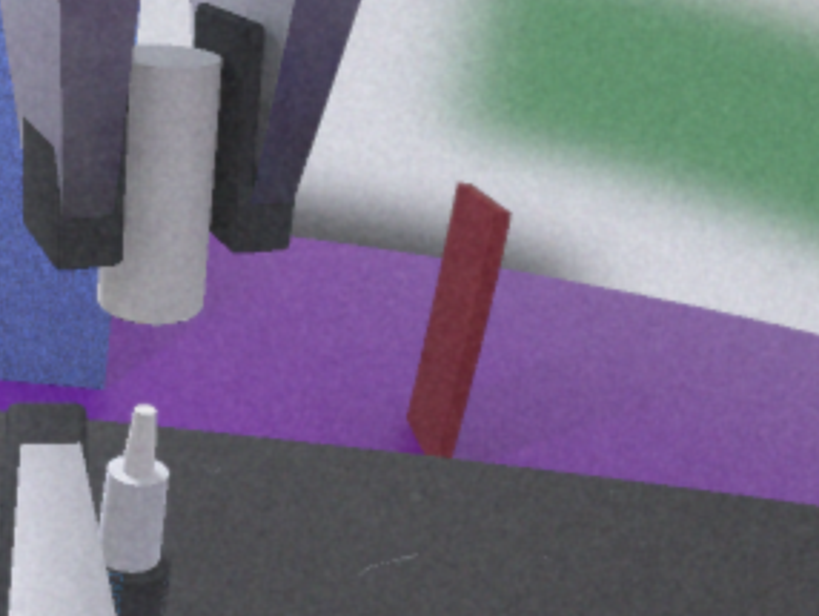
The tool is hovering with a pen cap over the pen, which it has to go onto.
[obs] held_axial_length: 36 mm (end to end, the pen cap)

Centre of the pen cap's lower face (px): [150, 301]
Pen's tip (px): [145, 409]
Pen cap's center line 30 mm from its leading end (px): [160, 100]
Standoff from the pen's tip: 18.0 mm
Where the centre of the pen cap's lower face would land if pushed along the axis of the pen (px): [137, 412]

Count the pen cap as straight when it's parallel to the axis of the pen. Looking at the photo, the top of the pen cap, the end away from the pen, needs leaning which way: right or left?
right

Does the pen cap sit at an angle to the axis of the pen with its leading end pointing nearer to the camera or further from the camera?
Further

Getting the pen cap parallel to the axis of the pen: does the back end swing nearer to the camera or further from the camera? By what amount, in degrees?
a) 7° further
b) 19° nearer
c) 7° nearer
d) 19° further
a

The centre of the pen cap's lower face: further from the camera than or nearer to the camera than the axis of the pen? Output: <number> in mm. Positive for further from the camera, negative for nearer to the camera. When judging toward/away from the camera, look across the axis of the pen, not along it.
-1.4
